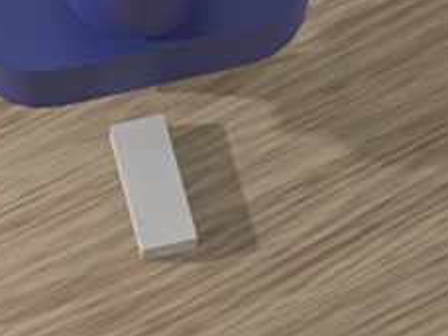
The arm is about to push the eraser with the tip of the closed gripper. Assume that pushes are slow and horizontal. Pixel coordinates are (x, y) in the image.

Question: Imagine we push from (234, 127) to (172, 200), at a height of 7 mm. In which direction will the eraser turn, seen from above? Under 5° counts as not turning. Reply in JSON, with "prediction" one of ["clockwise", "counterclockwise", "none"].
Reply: {"prediction": "clockwise"}
